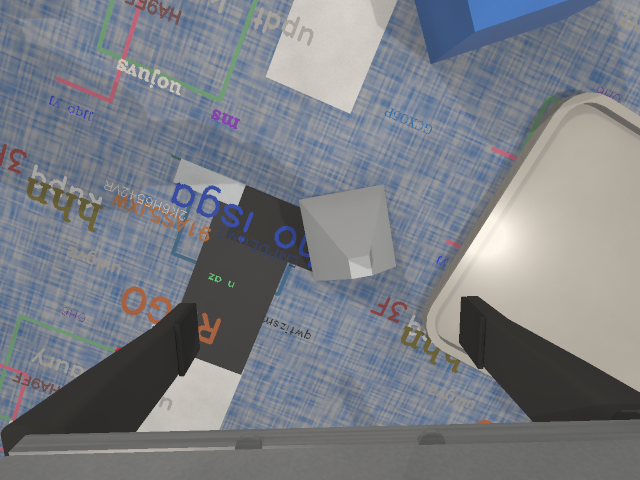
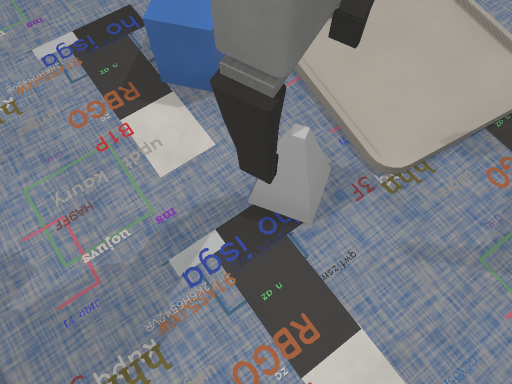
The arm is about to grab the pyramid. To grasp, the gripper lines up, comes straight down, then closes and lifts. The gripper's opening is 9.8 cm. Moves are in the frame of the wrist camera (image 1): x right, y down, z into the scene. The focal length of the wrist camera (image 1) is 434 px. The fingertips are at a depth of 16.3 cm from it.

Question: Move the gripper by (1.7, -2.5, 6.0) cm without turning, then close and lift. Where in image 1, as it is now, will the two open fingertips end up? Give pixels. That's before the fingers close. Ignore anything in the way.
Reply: (263, 253) and (454, 248)

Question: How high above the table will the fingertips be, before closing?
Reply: 8.2 cm

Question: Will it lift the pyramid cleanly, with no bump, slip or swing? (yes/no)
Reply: yes

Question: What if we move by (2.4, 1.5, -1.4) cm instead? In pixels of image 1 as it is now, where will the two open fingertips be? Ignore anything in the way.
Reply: (256, 376) and (541, 369)

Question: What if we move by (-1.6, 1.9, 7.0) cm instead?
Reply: (205, 335) and (388, 331)

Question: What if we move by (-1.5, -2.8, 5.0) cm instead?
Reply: (197, 248) and (397, 243)

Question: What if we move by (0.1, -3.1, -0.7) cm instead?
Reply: (196, 243) and (468, 236)
